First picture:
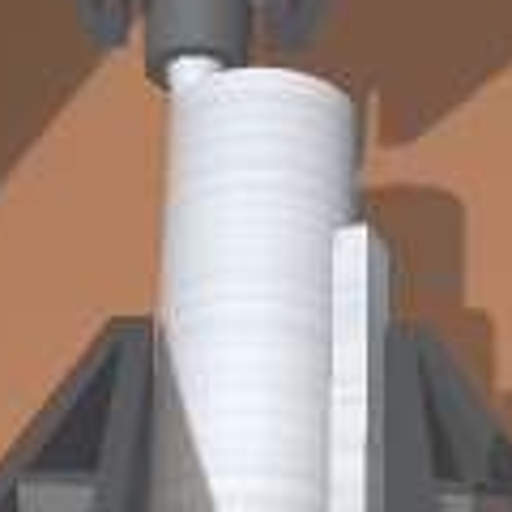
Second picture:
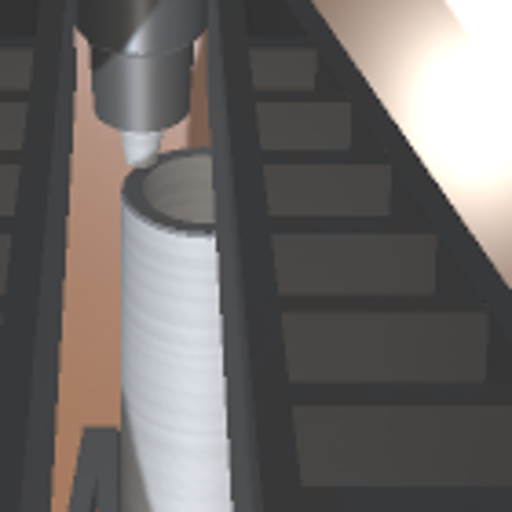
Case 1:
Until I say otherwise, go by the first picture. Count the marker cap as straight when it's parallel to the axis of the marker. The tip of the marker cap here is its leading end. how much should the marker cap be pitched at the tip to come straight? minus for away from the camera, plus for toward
+2°
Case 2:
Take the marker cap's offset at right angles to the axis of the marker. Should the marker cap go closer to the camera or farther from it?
Farther
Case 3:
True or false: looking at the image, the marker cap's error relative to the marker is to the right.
True
